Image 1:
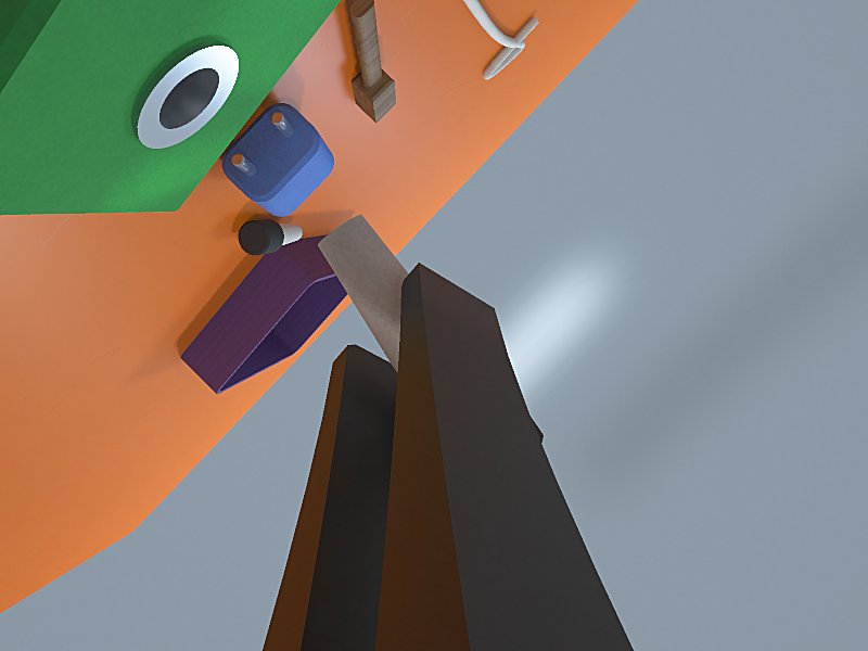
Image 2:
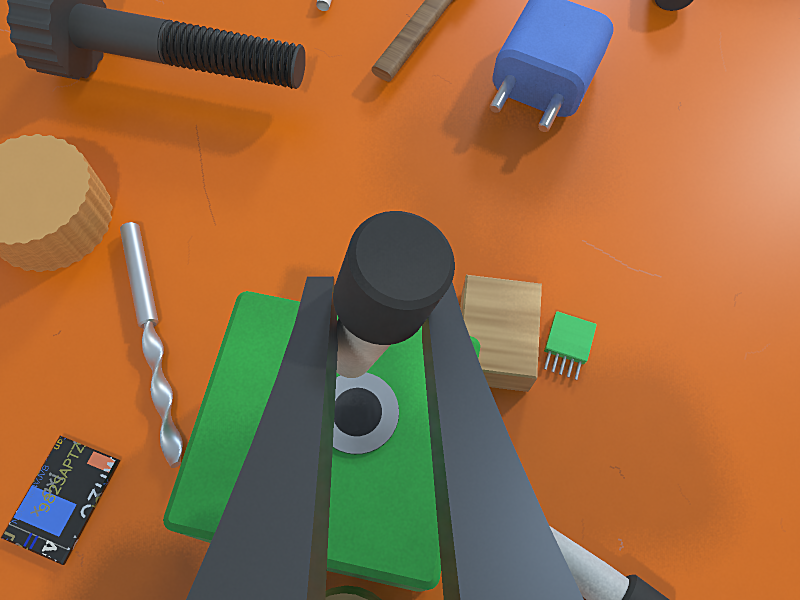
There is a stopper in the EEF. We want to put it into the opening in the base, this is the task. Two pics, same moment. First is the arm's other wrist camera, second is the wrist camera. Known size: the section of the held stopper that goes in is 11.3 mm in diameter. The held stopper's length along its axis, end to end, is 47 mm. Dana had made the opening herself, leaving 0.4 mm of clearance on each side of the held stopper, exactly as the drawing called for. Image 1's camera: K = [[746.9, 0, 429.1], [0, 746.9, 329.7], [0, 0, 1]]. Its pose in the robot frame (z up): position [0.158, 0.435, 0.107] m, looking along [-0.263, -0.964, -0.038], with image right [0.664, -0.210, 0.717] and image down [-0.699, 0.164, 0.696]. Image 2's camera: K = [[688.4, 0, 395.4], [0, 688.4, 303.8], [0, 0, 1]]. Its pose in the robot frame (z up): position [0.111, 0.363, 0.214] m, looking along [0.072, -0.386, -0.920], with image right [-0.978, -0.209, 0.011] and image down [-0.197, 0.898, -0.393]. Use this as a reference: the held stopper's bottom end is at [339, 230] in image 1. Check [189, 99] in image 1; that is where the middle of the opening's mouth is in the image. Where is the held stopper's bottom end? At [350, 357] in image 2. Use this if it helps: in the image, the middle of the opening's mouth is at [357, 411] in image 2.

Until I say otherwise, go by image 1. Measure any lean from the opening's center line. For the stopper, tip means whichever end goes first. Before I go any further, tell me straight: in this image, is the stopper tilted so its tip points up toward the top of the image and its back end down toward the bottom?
Yes
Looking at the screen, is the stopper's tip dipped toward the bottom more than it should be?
No
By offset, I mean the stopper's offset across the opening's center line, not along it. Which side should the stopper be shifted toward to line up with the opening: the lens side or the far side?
the lens side
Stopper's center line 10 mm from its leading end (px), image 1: [376, 281]
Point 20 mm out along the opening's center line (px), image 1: [280, 186]
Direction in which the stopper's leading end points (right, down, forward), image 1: [-0.57, -0.82, -0.06]
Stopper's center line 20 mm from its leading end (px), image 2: [369, 322]
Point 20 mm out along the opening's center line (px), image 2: [353, 388]
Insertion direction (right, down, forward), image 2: [-0.01, 0.39, 0.92]
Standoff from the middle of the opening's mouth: 0.0307 m
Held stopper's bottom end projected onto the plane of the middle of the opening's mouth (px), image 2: [356, 398]
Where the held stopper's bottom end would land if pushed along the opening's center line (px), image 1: [203, 97]
